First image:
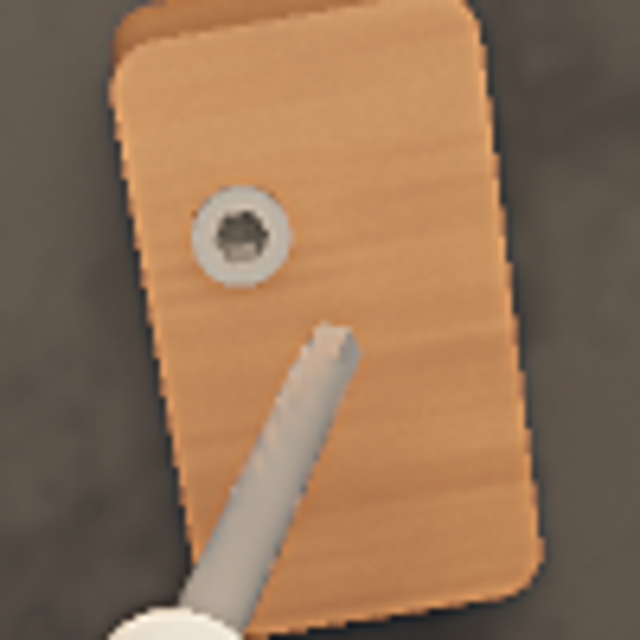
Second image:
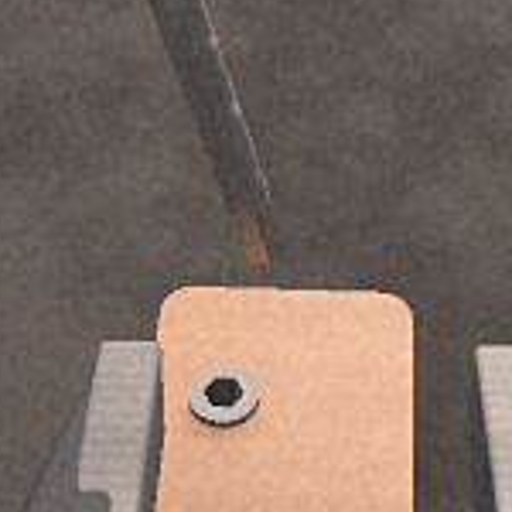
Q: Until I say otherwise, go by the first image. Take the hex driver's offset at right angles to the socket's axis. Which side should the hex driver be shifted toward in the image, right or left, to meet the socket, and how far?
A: Left, 7 mm
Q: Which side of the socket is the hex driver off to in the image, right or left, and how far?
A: Right, 7 mm
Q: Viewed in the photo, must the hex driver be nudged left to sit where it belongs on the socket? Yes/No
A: Yes
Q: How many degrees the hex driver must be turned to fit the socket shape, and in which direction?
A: 12° counterclockwise
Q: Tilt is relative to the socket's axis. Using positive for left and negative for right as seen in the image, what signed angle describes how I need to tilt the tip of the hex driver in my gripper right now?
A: 13°
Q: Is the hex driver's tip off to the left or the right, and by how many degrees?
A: The right, 13°
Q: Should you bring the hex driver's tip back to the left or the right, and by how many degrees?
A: The left, 13°
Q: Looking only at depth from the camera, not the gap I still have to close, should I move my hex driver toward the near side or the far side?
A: Toward the near side.
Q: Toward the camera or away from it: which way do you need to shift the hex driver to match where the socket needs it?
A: Toward
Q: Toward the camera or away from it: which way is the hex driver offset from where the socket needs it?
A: Away
